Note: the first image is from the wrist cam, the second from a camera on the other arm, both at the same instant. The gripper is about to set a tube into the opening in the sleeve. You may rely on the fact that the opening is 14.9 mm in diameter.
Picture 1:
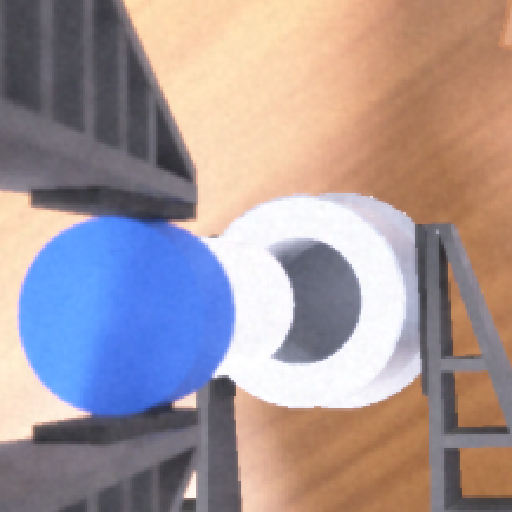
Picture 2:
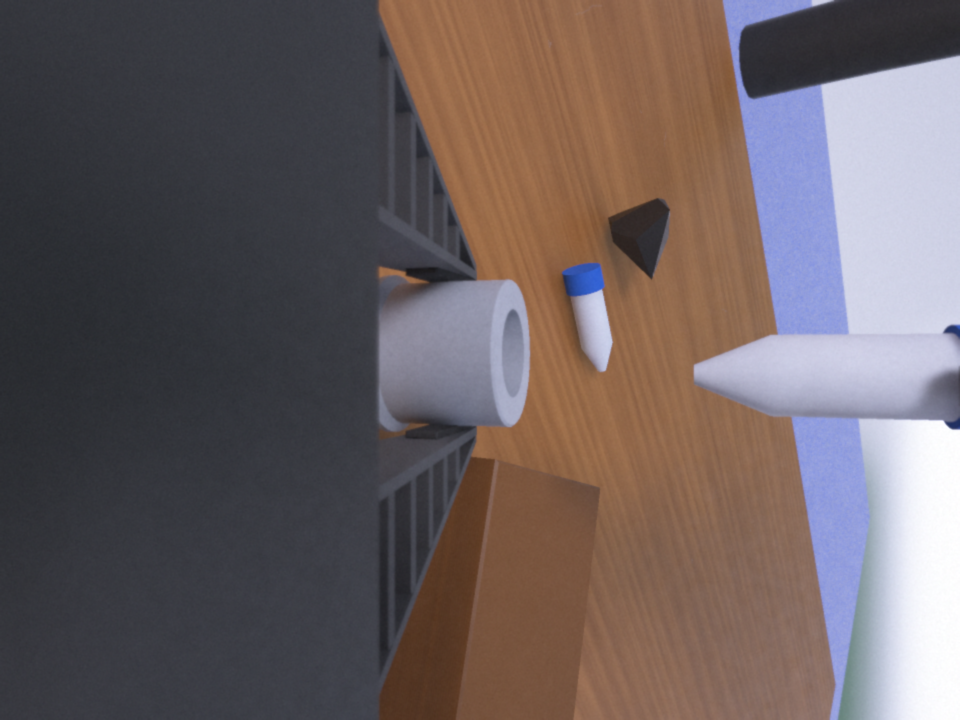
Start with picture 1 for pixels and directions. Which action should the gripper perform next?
Shift the tube 0.33 cm left. Then guide it straight in.
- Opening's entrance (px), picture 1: [298, 301]
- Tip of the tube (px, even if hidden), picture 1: [260, 301]
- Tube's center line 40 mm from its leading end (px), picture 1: [118, 315]
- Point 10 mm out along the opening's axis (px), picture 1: [276, 301]
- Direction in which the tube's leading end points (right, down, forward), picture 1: [0.31, -0.01, 0.95]
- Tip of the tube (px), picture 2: [694, 374]
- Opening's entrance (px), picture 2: [513, 353]
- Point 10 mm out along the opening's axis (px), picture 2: [572, 353]
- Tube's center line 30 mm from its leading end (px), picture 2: [919, 376]
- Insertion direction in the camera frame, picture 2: [-0.95, 0.00, 0.31]
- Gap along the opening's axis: 2.89 cm
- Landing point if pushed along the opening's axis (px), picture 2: [513, 372]
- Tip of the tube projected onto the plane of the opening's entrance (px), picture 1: [326, 300]
